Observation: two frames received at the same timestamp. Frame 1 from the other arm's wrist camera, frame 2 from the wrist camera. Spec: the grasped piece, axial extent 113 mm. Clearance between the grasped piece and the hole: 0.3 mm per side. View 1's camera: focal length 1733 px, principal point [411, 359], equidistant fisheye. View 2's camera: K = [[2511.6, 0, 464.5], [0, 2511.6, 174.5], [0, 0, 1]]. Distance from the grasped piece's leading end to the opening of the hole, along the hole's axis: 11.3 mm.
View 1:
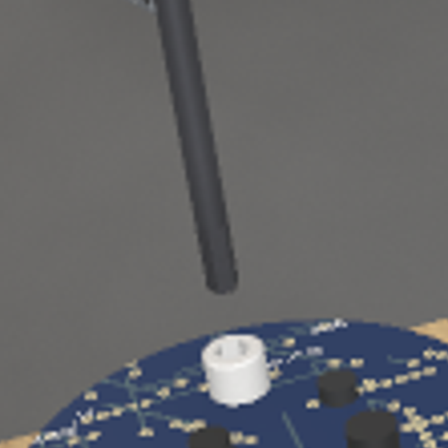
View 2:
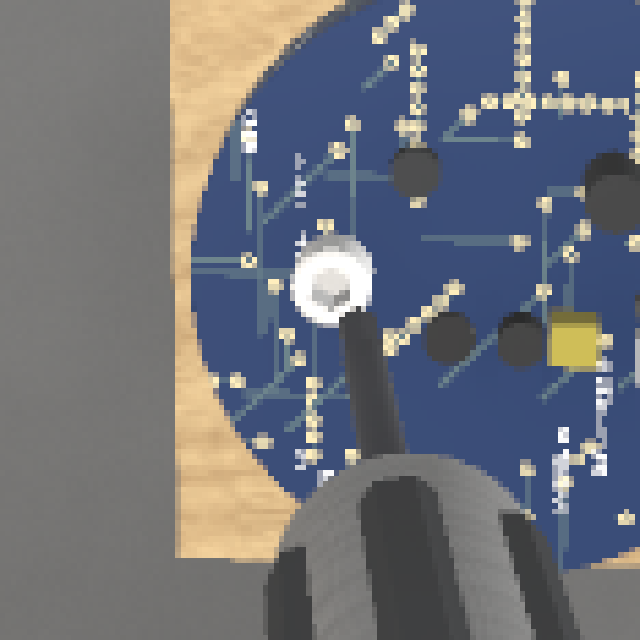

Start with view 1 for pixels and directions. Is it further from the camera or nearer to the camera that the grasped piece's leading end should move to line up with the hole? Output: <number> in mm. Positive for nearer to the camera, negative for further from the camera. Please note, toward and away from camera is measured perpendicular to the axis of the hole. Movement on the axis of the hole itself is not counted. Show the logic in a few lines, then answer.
View 1: tip at [223, 286], hole at [232, 349]
View 2: tip at [357, 325], hole at [330, 288]
Let g be the gap along the axis, d the offset away from view 1's camera, and s the offset to the right in view 1
s ≈ 0.5 mm
In view 1 it looks 7.9 mm out along the axis: 0.85 g + 0.52 d = 7.9
In view 2 it looks 3.3 mm across the axis (right is positive): -1.0 d - 0.05 s = 3.3
Solving: g = 11.3 mm, d = -3.3 mm
Final answer: -3.3
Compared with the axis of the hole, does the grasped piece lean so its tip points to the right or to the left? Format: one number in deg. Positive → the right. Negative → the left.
0
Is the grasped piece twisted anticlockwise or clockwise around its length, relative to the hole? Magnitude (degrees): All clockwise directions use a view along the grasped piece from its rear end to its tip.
Can't tell exactly from this view: probably between 6° clockwise and 26° anticlockwise. A closer look or another angle would help.
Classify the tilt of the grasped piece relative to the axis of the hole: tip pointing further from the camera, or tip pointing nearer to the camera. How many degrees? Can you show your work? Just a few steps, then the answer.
Tip at [223, 286]
30 mm back along its center line: [186, 79]
If it were straight, that would be at [181, 67]
The difference has a component of 11.4 px nearer to the camera
At about 3.28 px/mm, that's 11.4 / 3.28 = 3.5 mm
Its rear end leans asin(3.5 / 30) = 7° that way, so its tip points further from the camera
Final answer: Further, 7°
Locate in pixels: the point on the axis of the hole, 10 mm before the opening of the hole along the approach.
[219, 283]
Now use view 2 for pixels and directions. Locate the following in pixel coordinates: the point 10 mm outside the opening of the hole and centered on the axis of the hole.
[324, 320]
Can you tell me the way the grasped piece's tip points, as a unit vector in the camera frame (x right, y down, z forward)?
[-0.10, -0.27, 0.96]
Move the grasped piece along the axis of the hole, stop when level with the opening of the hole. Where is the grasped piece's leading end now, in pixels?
[363, 289]
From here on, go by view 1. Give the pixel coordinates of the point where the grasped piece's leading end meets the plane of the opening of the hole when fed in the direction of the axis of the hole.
[238, 361]
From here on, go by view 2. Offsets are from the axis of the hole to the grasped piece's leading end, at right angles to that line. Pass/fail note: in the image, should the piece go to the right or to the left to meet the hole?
To the left
